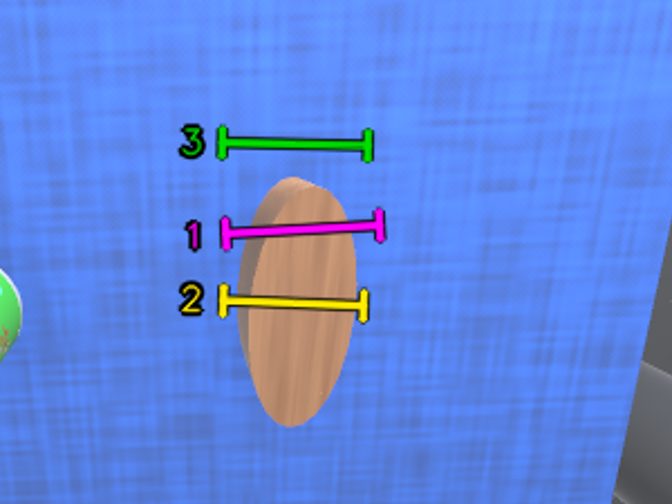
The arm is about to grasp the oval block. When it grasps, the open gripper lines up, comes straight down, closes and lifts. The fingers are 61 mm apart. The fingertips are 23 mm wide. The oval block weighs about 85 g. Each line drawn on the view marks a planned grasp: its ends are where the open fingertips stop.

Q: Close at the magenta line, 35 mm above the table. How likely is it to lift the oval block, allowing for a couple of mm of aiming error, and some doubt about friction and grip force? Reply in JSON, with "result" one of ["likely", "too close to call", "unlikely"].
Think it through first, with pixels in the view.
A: Open fingertips: (225, 233) and (379, 225)
Way in: clear.
The fingers overlap it by 8 mm from their tips.
Width at the pads: 37 mm
Once gripped, the pads press on it about 10° from head-on.
Weight: about 85 g
Center of mass: (291, 300), 32 mm horizontally from the middle of where it's gripped
The pads can hold that.
Answer: {"result": "likely"}
